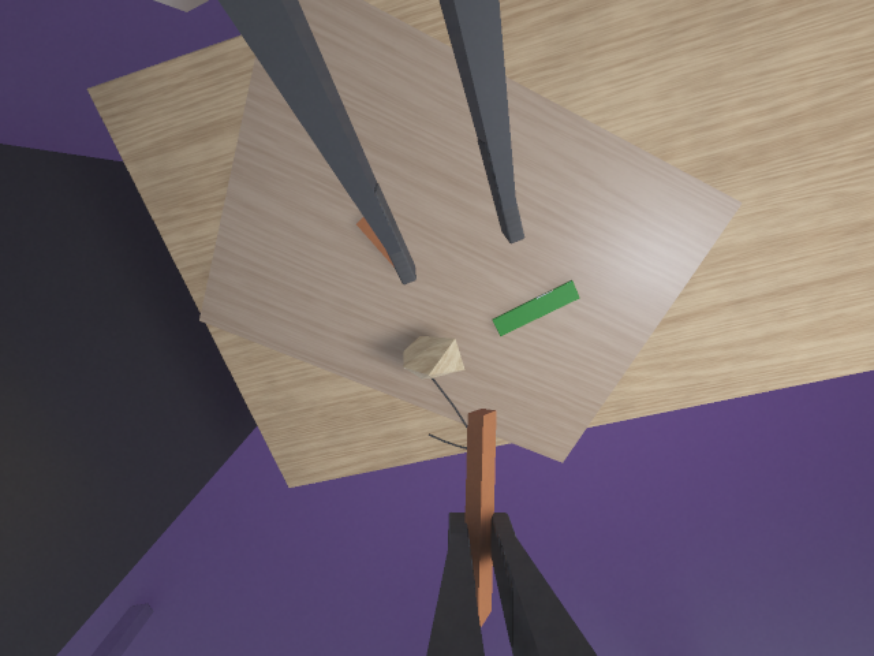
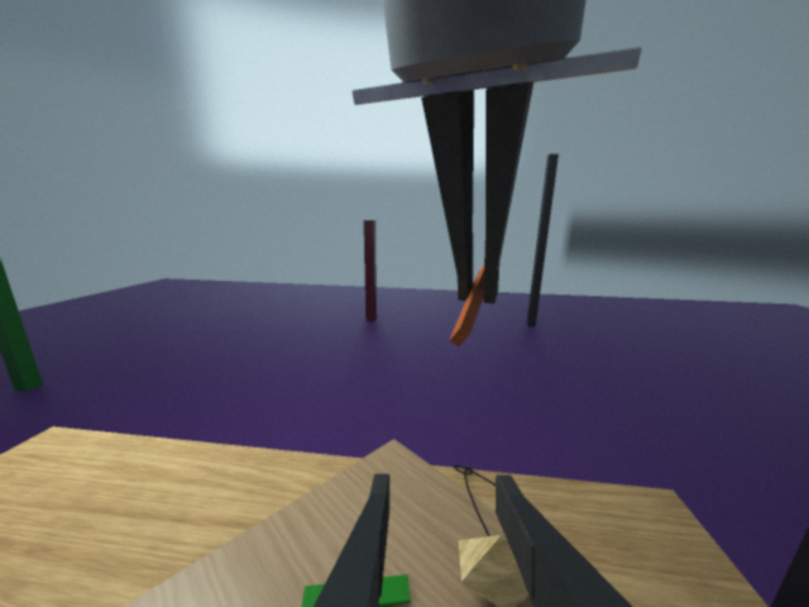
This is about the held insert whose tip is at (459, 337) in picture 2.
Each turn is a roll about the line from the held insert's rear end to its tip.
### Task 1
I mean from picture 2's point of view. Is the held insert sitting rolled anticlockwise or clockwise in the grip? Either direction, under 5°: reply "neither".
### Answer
Clockwise
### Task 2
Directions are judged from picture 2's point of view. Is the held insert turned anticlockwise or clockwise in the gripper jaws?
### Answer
Clockwise
